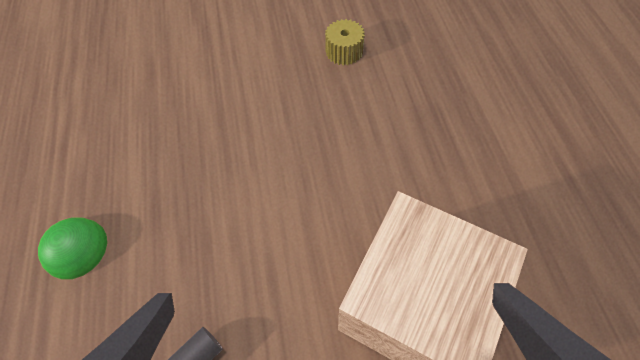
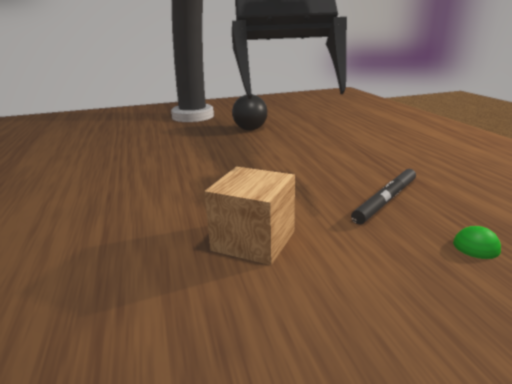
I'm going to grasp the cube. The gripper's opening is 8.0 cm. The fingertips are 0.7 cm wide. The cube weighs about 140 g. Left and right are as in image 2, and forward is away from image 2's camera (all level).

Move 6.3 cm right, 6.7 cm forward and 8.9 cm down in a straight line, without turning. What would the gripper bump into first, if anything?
Nothing
